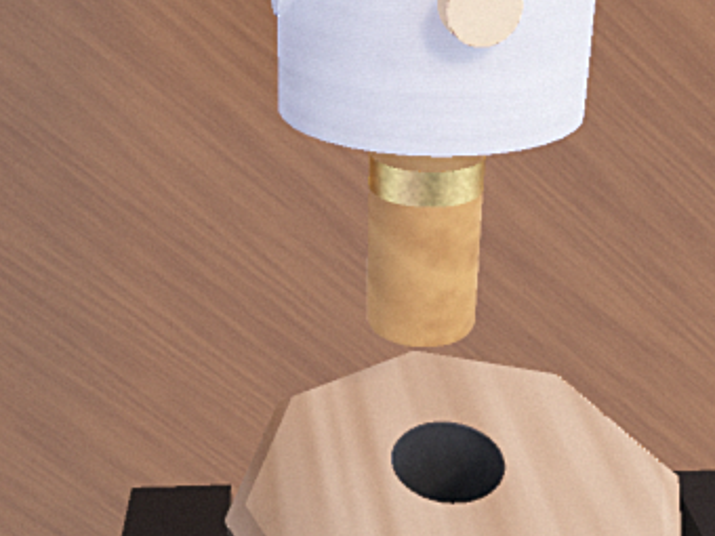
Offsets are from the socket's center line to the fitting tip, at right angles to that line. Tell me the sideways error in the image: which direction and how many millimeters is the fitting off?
Left, 3.1 mm
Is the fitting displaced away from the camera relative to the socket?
Yes
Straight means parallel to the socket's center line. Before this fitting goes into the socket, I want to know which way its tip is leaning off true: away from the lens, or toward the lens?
Toward the lens
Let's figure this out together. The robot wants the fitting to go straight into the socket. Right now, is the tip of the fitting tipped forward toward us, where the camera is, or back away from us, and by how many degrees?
Forward toward us, 8 degrees.
